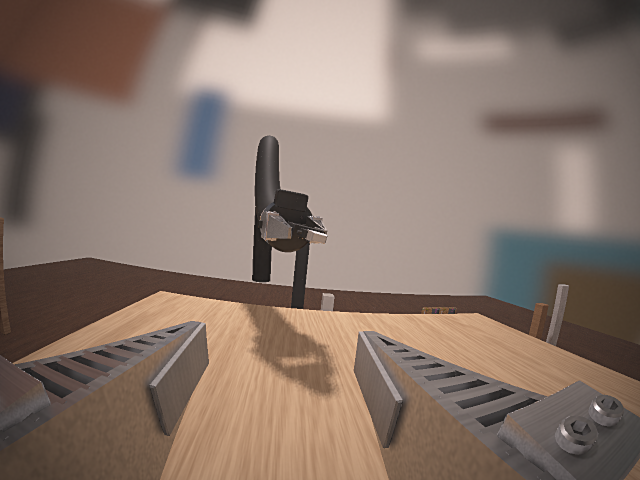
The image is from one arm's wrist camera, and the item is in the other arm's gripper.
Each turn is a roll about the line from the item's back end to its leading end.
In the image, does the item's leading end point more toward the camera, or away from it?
Toward

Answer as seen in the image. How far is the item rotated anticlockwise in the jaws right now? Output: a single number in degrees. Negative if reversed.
-8.8

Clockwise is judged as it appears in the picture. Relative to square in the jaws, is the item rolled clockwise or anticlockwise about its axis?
Clockwise
